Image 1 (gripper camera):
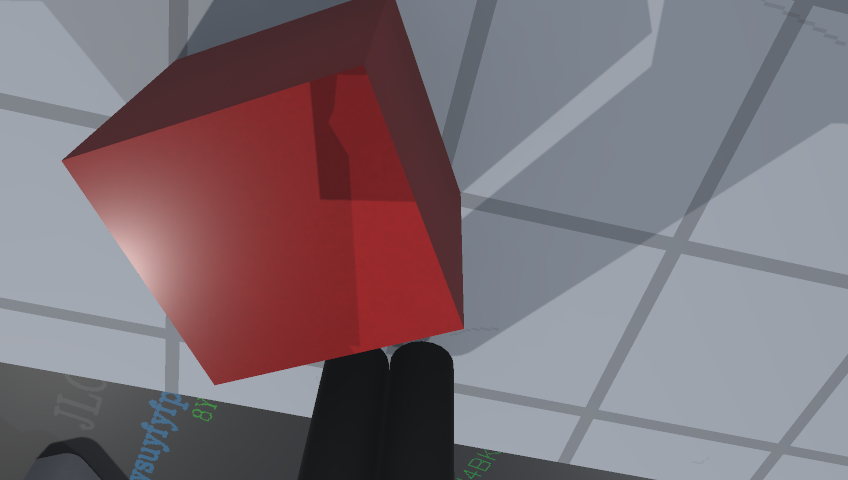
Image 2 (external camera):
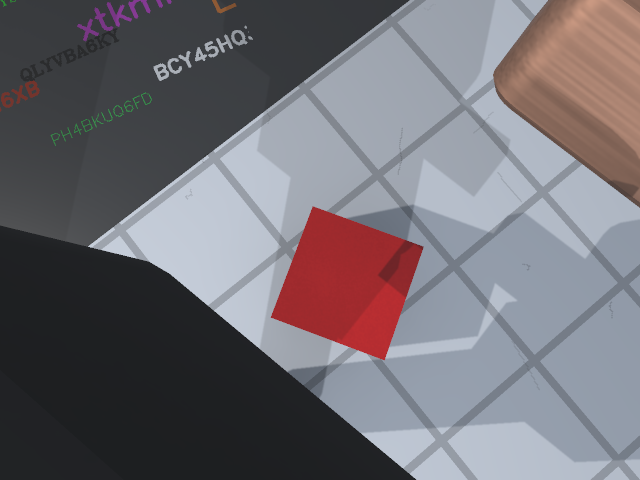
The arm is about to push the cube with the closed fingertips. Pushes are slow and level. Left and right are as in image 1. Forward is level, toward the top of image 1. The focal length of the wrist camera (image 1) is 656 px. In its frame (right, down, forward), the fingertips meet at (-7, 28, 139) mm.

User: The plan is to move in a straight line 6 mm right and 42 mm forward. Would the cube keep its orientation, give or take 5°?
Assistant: No

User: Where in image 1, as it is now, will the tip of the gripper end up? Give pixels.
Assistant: (414, 201)

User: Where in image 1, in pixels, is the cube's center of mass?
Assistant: (305, 180)
